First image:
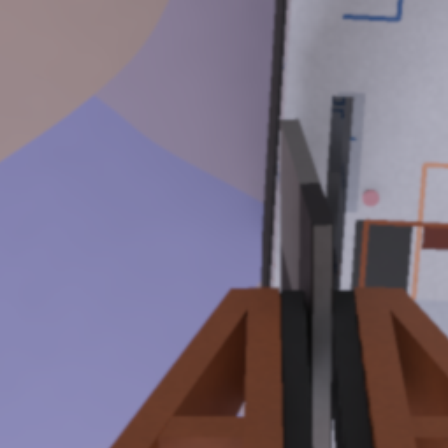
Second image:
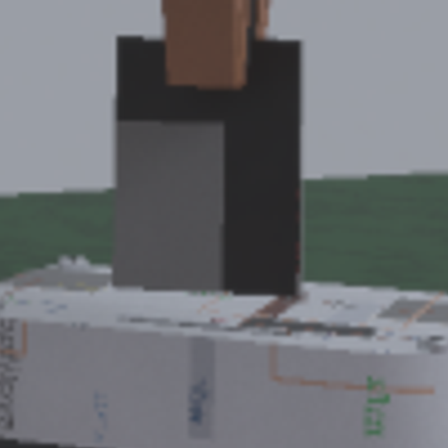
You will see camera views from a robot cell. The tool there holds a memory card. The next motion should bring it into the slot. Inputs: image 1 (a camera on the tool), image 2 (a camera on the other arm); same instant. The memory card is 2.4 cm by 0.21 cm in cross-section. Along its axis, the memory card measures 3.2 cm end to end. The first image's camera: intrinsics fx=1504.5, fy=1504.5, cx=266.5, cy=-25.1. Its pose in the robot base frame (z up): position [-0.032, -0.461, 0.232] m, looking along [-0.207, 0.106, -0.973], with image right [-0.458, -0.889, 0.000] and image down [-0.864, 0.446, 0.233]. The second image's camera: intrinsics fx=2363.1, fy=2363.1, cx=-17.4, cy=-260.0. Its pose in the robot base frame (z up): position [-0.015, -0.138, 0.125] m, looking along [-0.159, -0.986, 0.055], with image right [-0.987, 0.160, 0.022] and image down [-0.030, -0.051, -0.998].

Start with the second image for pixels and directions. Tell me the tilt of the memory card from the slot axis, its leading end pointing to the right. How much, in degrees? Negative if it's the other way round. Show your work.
Leading end at [206, 292]
20 mm back along its center line: [207, 132]
If it were straight, that would be at [209, 133]
The difference has a component of 1.3 px to the left
At about 7.88 px/mm, that's 1.3 / 7.88 = 0.2 mm
Its rear end leans asin(0.2 / 20) = 1° that way, so its leading end points to the right
Answer: 1
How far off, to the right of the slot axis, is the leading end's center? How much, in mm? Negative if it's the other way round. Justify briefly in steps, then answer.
Leading end at [206, 292], slot at [209, 326]
Gap along the axis ≈ 5.3 mm
Pushed straight in, it lands at [205, 335]
Its miss has a component of 3.5 px to the left
Scale that way ≈ 7.87 px/mm
Offset = 3.5 / 7.87 = 0.4 mm
Answer: -0.4
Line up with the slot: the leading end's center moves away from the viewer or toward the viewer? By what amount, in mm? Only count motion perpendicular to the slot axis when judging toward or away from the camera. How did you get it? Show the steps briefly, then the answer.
The second image: leading end at [206, 292], slot at [209, 326]
The first image: leading end at [289, 219], slot at [336, 195]
Let g be the gap along the axis, d the offset away from the second image's camera, and s the offset to the right in the second image
s ≈ -0.4 mm
In the second image it looks 4.2 mm out along the axis: 0.98 g + 0.18 d = 4.2
In the first image it looks -5.7 mm across the axis (right is positive): 1.0 d + 0.09 s = -5.7
Solving: g = 5.3 mm, d = -5.7 mm
Answer: 5.7 mm away
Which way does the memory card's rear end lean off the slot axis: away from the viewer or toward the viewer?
away
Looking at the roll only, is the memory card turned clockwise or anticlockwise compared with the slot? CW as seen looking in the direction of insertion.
anticlockwise
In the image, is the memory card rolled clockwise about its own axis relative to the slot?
no
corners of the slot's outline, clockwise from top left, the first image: [332, 95], [353, 97], [340, 292], [319, 291]
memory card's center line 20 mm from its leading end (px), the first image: [308, 292]
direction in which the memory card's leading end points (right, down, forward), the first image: [-0.08, -0.21, 0.98]
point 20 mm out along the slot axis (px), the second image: [211, 170]
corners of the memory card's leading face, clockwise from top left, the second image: [112, 288], [116, 287], [301, 296], [298, 298]
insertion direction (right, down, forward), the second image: [-0.02, 1.00, -0.06]
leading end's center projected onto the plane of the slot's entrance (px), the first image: [288, 201]
